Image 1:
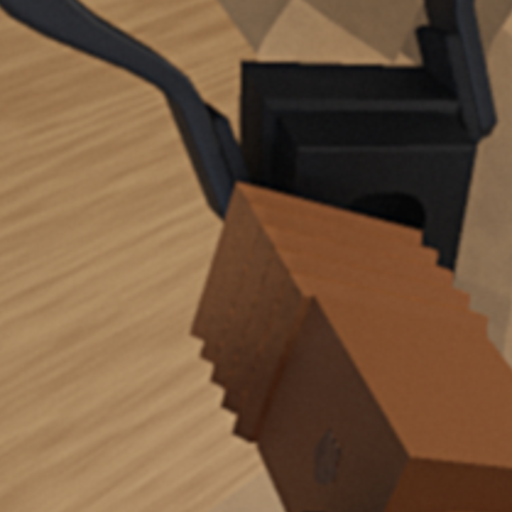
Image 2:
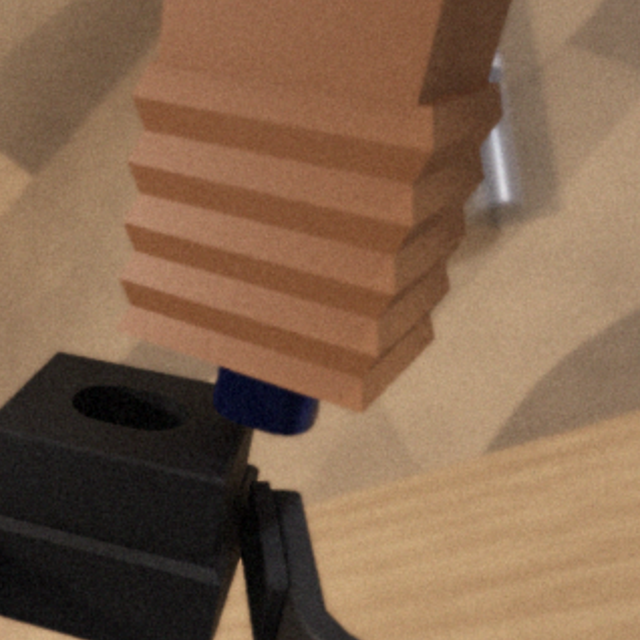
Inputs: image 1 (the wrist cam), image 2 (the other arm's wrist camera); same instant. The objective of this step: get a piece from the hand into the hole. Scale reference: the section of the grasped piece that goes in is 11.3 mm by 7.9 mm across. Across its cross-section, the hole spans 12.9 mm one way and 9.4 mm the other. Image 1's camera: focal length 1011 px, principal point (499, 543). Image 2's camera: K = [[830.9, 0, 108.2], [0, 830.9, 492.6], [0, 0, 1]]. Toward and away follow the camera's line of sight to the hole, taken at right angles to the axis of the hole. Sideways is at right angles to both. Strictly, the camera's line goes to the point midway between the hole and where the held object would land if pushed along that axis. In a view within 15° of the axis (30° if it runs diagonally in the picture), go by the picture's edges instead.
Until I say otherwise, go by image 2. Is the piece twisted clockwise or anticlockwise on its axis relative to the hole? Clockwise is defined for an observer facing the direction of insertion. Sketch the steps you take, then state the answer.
Across its tip, its midline runs from (219, 397) to (309, 429)
Matched to the hole, that would run from (214, 403) to (313, 423)
So it's rolled about 17° clockwise
Final answer: Clockwise
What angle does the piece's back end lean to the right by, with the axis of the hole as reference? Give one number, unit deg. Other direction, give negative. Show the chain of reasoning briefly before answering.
Tip at (263, 413)
30 mm back along its center line: (322, 105)
If it were straight, that would be at (325, 103)
The difference has a component of 4.1 px to the left
At about 11.77 px/mm, that's 4.1 / 11.77 = 0.3 mm
Its back end leans asin(0.3 / 30) = 1° that way, so its tip points to the right
Final answer: -1
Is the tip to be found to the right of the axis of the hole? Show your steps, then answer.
Tip at (263, 413), hole at (130, 406)
Gap along the axis ≈ 1.5 mm
Pushed straight in, it lands at (260, 425)
Its miss has a component of 131.9 px to the right
Scale that way ≈ 9.33 px/mm
Offset = 131.9 / 9.33 = 14.1 mm
Final answer: Yes
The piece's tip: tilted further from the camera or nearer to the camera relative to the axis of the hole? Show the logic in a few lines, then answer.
If it were straight, the piece would be seen about 65° from end-on
It's seen about 62° from end-on
Its back end leans 65 - 62 = 3° nearer to the camera, so its tip points further from the camera
Final answer: Further
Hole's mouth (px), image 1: (383, 224)
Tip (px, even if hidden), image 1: (287, 248)
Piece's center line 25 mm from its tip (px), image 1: (348, 350)
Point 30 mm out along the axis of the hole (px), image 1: (466, 350)
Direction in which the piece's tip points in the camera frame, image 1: [-0.42, -0.67, 0.61]
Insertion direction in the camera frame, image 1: [-0.41, -0.70, 0.59]
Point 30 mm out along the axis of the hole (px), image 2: (161, 104)
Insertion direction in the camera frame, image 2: [-0.08, 0.84, 0.53]
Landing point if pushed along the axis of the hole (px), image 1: (284, 242)
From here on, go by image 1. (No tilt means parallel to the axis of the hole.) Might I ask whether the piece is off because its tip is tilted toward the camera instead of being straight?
No
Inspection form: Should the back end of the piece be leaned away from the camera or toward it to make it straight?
The back end should be leaned 2° away from the camera.
